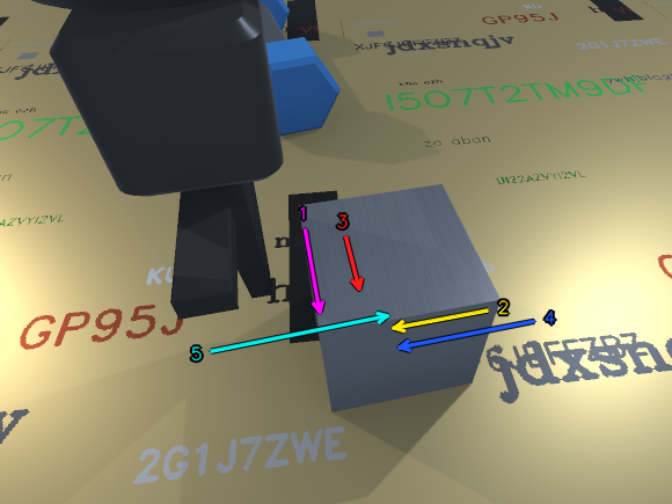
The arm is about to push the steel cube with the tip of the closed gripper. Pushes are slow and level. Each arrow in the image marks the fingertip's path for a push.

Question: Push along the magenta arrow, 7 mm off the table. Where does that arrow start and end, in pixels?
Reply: From (305, 230) to (319, 311)

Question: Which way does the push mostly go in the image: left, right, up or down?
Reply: down

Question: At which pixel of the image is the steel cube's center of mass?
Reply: (387, 296)

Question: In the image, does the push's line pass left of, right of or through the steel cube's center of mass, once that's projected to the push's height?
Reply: Left of it

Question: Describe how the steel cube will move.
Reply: It slides, and turns counterclockwise by about 35° (seen from above).
